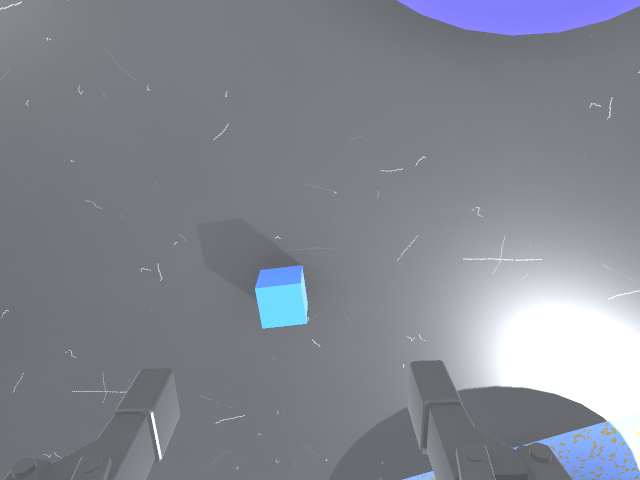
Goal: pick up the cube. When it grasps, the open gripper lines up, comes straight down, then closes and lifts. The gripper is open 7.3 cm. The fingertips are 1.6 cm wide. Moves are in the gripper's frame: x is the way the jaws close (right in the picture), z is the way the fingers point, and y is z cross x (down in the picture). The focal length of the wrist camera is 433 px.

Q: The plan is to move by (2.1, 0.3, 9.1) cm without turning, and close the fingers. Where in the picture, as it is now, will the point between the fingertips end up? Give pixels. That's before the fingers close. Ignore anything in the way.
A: (342, 275)

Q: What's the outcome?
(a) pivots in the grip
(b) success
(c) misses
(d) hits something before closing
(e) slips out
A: d
